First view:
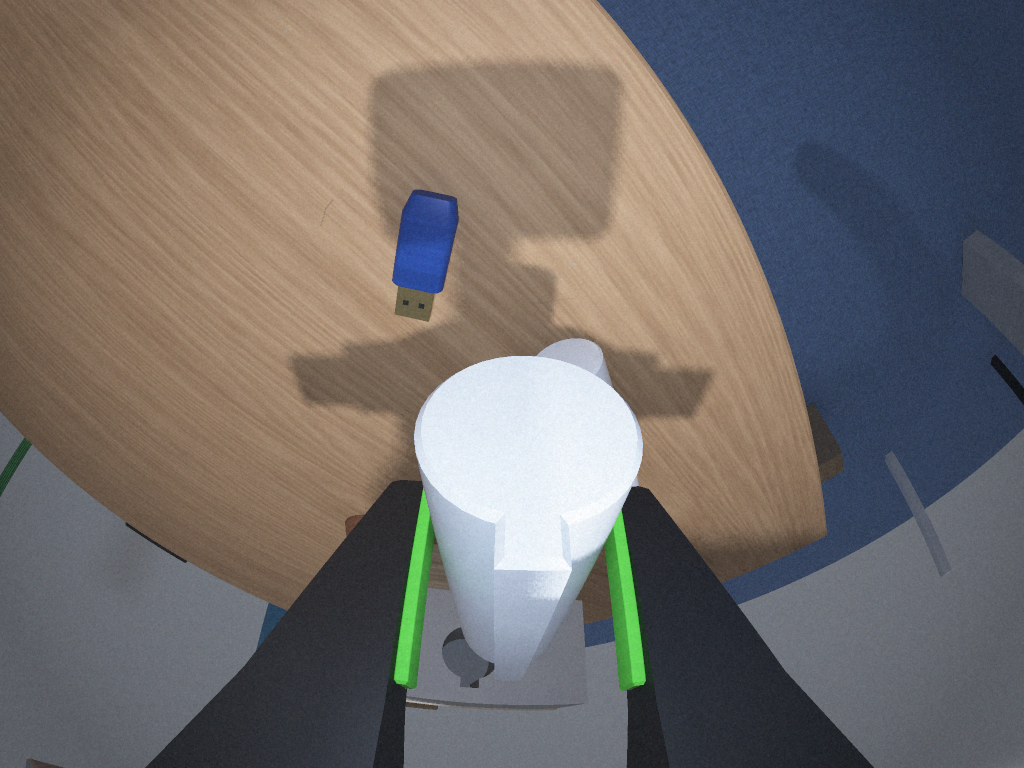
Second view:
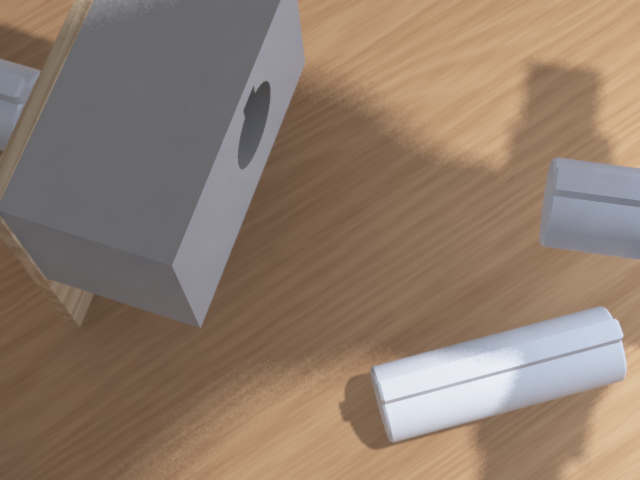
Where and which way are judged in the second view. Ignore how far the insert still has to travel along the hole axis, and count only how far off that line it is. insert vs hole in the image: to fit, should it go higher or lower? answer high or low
low
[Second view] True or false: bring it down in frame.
True
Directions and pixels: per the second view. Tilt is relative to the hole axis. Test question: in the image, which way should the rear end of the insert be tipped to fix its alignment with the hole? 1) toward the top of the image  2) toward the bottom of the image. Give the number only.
2
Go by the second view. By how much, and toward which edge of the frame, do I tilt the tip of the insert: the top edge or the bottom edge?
9° toward the top edge
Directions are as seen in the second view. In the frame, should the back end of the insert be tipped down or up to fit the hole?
down
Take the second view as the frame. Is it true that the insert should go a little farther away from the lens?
Yes
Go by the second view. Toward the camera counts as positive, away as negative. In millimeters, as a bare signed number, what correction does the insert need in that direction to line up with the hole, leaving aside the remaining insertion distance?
-5.6
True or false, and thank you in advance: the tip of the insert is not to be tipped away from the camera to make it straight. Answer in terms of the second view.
False
